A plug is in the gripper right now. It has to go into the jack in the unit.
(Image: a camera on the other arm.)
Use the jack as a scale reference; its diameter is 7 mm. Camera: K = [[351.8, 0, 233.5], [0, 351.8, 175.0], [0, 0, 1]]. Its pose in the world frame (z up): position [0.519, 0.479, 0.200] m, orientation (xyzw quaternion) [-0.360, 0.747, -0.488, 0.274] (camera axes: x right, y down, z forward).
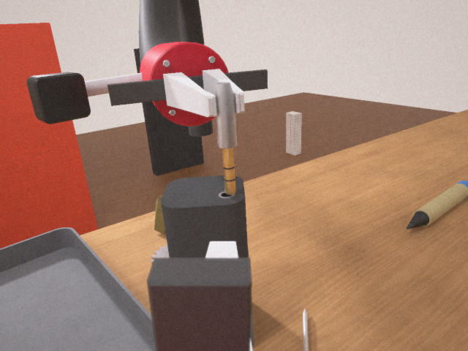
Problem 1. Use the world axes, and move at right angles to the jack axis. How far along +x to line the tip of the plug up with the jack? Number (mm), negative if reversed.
2.4

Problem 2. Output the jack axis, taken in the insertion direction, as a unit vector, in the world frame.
[0.00, 0.00, -1.00]

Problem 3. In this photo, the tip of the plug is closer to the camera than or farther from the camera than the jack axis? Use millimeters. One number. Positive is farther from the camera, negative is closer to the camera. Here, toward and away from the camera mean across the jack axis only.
-1.2

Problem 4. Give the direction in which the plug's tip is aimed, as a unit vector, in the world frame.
[0.00, 0.00, -1.00]

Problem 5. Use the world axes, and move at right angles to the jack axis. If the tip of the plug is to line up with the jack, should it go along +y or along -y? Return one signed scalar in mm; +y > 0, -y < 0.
1.4

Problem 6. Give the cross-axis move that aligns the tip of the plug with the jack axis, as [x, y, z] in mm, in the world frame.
[2.4, 1.4, 0.0]

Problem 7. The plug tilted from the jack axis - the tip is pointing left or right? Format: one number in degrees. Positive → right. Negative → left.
0

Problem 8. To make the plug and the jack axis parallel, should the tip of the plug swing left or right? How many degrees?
0°

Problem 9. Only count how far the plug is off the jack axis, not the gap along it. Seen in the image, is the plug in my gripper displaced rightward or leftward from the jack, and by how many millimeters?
Rightward, 2.5 mm

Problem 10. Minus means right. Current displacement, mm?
-2.5 mm
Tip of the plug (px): (230, 193)
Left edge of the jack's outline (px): (220, 195)
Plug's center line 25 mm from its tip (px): (228, 153)
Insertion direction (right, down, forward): [0.06, 0.93, 0.37]
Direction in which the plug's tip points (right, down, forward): [0.06, 0.93, 0.37]
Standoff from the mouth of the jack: 1.2 mm
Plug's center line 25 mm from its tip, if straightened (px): (228, 153)
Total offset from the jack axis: 2.8 mm
